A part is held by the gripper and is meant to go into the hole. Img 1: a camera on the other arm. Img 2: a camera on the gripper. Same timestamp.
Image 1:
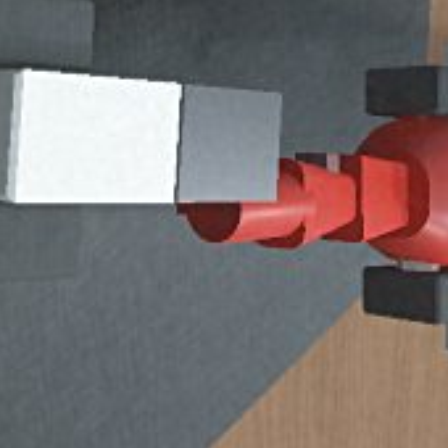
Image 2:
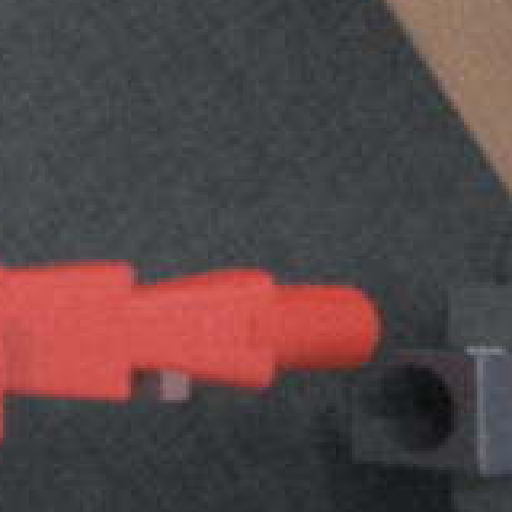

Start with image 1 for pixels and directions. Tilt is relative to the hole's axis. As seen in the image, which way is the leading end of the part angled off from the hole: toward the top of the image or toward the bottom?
bottom

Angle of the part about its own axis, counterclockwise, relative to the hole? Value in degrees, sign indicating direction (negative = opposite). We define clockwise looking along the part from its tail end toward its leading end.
-3.9

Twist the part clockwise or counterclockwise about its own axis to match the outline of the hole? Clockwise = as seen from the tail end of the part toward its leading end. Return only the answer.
counterclockwise

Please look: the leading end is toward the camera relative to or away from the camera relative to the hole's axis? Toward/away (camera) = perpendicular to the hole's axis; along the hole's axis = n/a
away

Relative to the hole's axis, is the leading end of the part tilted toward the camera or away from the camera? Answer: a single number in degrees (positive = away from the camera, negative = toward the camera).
-8.8

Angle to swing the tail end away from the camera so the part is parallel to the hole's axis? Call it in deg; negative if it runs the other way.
-8.8
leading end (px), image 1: [212, 208]
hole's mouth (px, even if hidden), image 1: [231, 142]
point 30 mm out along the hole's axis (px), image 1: [372, 149]
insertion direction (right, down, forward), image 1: [-0.80, -0.08, -0.60]
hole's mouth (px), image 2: [412, 409]
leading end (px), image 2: [345, 328]
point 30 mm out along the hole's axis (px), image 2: [250, 417]
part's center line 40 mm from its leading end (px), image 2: [69, 330]
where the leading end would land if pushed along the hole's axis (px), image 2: [363, 328]
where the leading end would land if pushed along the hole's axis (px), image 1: [193, 208]

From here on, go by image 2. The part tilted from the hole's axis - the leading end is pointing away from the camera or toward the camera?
toward

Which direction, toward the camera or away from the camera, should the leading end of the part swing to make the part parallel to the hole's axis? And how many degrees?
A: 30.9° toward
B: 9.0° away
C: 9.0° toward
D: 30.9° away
B
